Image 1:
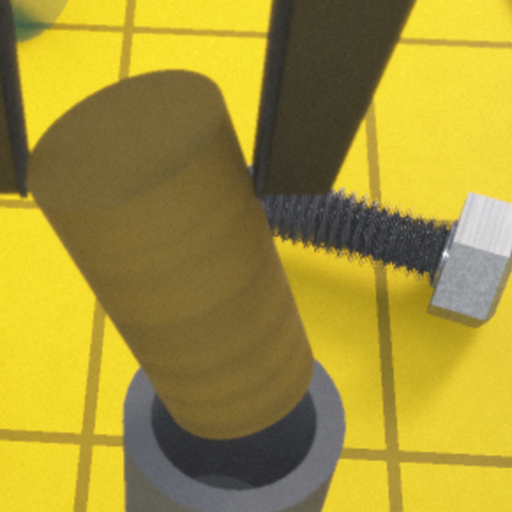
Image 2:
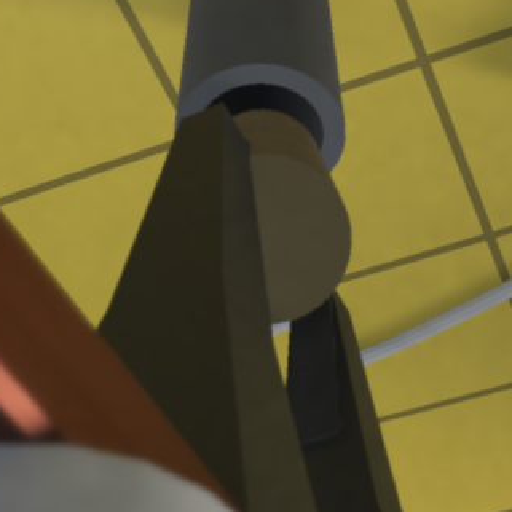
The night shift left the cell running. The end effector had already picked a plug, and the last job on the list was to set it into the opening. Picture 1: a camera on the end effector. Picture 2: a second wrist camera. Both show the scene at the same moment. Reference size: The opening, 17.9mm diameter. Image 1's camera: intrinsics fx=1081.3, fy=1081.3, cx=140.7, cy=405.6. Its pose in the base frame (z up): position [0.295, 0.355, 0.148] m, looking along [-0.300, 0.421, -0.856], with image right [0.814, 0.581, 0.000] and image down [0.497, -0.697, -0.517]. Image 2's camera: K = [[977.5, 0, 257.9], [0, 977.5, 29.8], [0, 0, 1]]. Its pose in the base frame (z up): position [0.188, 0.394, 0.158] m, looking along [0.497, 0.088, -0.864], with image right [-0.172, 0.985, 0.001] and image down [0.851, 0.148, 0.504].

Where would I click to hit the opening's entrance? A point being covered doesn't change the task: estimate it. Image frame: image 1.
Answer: (233, 416)
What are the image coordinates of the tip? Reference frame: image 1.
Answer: (238, 377)
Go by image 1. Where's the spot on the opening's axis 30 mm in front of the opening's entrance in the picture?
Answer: (260, 234)
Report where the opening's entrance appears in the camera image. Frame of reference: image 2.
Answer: (259, 136)
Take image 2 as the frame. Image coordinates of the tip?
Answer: (262, 167)
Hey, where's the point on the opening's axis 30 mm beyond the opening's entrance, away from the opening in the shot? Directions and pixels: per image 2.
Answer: (260, 294)
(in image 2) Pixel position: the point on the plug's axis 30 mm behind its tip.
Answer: (264, 237)
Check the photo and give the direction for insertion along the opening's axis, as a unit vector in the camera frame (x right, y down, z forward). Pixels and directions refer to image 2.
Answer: [0.00, -0.50, 0.86]
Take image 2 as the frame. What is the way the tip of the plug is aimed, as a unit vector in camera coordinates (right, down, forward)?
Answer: [0.00, -0.10, 1.00]
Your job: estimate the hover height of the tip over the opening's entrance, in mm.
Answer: 7.2 mm
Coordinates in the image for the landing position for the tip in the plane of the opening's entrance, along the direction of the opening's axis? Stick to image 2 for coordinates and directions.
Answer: (262, 135)
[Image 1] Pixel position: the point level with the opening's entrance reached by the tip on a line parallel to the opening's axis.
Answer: (233, 413)
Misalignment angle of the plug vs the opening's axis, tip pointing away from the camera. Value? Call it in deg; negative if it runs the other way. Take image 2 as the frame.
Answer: 24.6
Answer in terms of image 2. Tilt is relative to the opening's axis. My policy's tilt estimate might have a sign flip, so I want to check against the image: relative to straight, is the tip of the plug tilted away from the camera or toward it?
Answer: The tip is tilted away from the camera.
